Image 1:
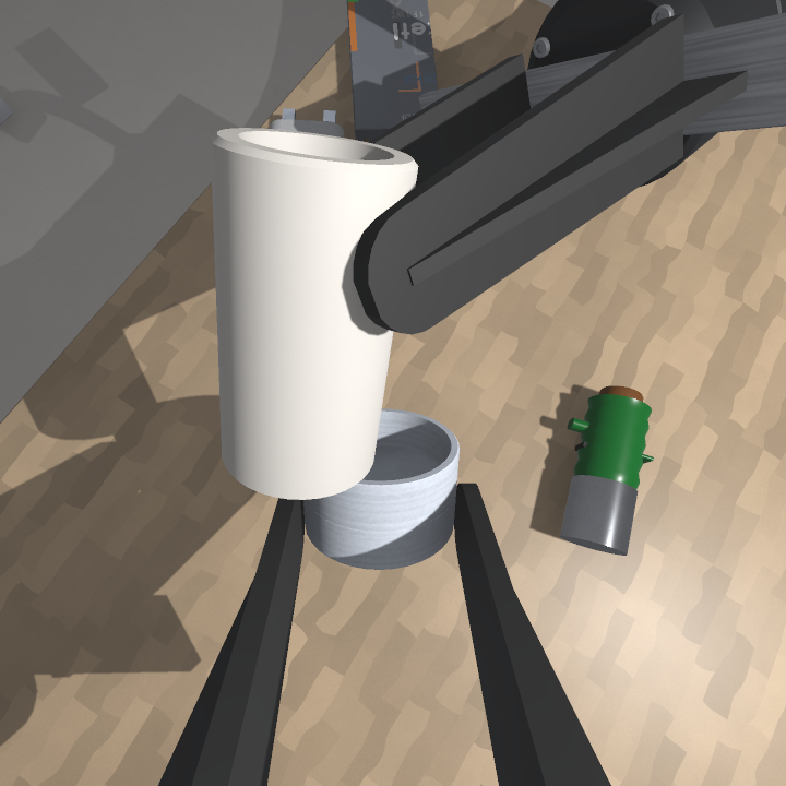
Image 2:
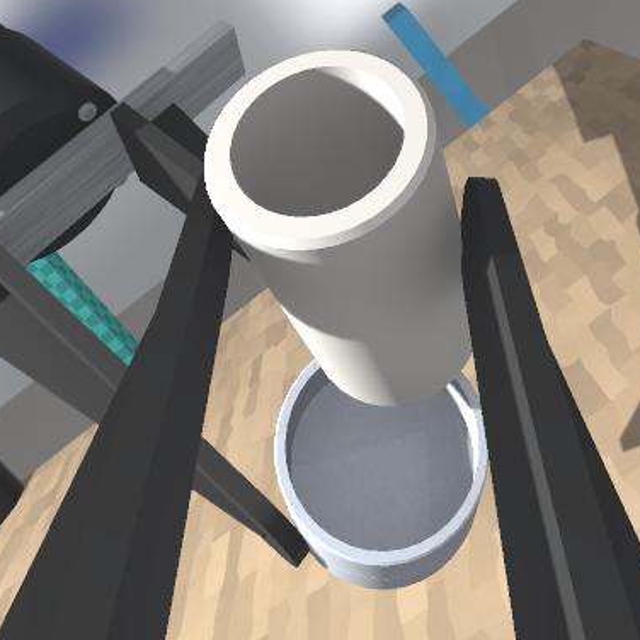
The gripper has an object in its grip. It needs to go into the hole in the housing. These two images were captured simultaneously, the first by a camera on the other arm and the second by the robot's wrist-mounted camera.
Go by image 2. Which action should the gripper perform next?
Swing the object's back end 10° right, pivoting on its leading end. Move the object 2.7 mm left and 21.8 mm closer to the camera. Then slide it straight in.
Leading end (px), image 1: [300, 447]
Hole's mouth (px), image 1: [380, 441]
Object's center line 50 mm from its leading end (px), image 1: [313, 232]
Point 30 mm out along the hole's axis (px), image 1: [381, 329]
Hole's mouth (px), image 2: [381, 438]
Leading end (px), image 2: [394, 316]
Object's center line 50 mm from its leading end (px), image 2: [339, 188]
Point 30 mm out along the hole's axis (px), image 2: [380, 381]
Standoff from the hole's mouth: 4.7 mm
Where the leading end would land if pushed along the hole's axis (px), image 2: [394, 325]
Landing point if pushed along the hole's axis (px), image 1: [301, 465]
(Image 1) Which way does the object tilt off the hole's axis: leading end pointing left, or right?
Left
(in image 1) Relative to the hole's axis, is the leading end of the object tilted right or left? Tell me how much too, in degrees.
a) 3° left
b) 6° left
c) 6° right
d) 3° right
b
